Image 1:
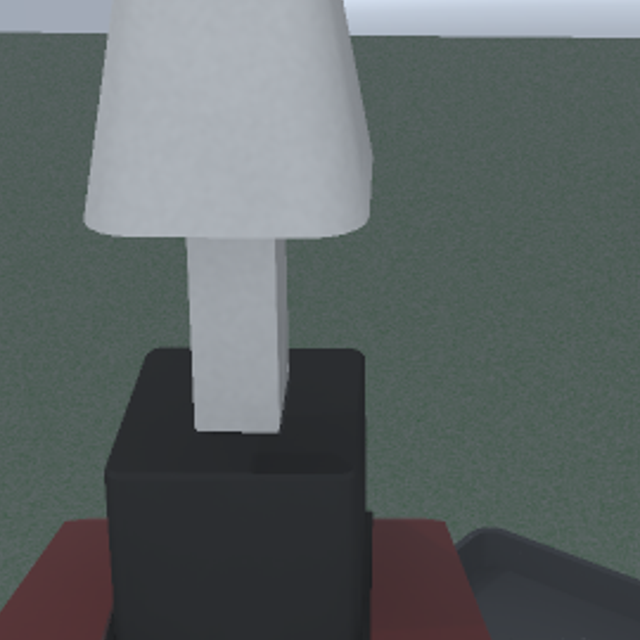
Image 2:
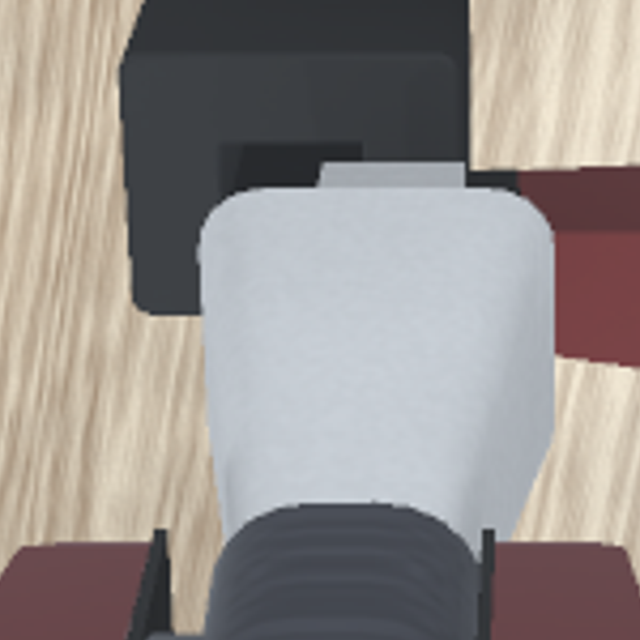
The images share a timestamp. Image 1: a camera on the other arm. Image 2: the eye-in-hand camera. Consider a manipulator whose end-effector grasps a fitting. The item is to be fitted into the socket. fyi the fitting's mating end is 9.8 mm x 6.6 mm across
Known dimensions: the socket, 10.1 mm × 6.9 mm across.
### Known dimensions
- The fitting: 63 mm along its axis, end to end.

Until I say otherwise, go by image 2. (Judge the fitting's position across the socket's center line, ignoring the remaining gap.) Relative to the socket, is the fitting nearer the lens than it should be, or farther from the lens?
Nearer

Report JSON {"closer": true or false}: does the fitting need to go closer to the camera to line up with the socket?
{"closer": false}

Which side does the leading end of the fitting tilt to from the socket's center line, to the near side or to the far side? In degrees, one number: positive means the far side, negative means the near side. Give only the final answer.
0

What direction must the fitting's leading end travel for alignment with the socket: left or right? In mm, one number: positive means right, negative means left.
-7
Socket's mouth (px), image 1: (244, 405)
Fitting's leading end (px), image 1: (243, 403)
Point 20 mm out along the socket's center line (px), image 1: (236, 187)
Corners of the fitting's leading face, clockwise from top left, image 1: (211, 377), (286, 377), (277, 432), (197, 431)
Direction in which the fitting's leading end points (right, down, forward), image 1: [0.00, 0.94, 0.34]
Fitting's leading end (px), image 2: (395, 203)
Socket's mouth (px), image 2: (291, 188)
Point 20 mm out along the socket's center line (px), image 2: (263, 328)
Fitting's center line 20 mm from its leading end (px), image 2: (378, 347)
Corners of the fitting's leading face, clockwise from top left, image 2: (326, 162), (462, 162), (463, 244), (329, 245)
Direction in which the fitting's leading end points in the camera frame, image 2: [-0.01, -0.35, 0.94]
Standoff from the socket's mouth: 4 mm
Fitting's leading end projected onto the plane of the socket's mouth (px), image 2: (398, 177)
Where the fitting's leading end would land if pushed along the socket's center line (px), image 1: (245, 448)
